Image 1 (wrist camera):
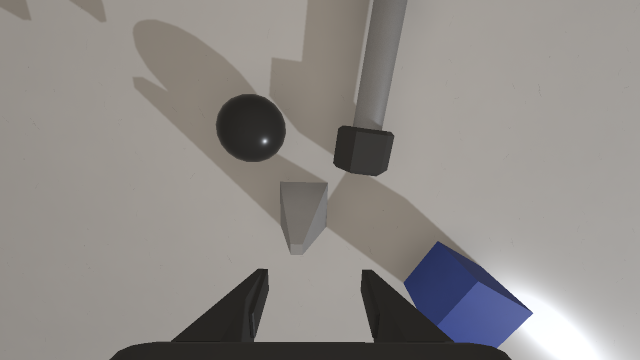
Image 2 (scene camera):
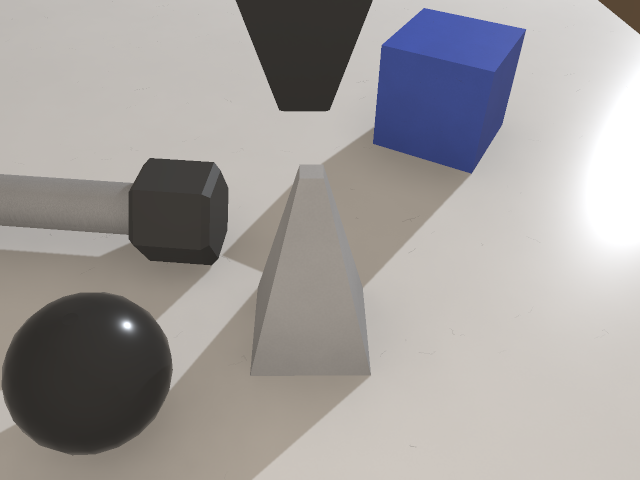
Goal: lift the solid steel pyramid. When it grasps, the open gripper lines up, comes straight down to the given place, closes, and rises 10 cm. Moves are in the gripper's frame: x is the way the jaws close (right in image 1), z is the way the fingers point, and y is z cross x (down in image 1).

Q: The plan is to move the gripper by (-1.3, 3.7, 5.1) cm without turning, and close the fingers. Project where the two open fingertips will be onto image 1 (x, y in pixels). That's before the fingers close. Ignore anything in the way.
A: (267, 274) and (329, 274)

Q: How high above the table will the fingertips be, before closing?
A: 6.0 cm

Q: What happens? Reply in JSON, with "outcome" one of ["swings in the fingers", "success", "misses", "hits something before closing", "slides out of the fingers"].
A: {"outcome": "misses"}

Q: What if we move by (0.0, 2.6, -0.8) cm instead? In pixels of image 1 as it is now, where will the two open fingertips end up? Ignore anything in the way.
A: (267, 333) and (360, 333)

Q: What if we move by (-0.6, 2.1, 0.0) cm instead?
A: (258, 311) and (346, 312)

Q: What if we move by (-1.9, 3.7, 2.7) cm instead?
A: (250, 298) and (321, 298)

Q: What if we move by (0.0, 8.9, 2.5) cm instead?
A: (280, 358) and (346, 358)

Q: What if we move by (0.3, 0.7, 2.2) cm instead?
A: (280, 264) and (357, 265)

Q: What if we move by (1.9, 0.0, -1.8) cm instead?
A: (303, 308) and (412, 308)

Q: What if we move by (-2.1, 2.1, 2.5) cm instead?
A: (245, 279) and (319, 279)

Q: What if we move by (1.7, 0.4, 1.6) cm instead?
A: (303, 265) and (383, 266)
